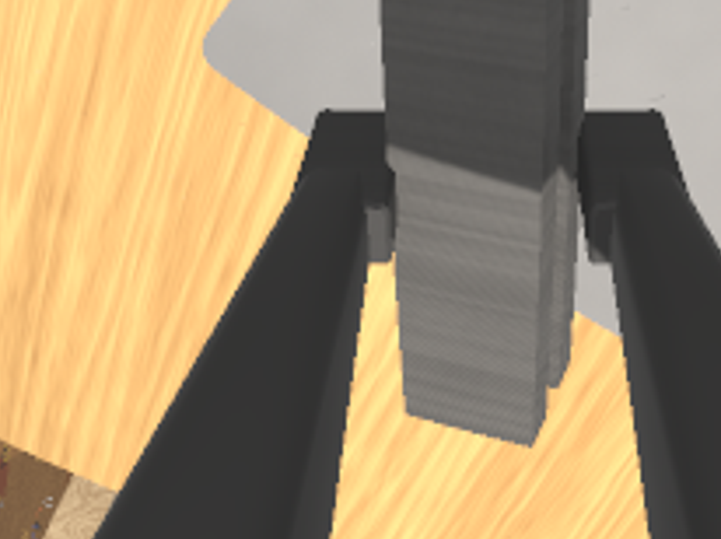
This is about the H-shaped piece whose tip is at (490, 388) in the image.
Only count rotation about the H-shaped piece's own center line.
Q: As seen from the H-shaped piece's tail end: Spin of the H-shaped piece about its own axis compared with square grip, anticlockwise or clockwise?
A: Clockwise

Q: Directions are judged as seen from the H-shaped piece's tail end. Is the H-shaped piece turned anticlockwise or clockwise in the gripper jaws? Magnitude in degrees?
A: 20° clockwise

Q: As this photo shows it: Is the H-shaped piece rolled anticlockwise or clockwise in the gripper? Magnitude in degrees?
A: 20° clockwise

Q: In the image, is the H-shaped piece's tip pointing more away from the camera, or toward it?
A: Away
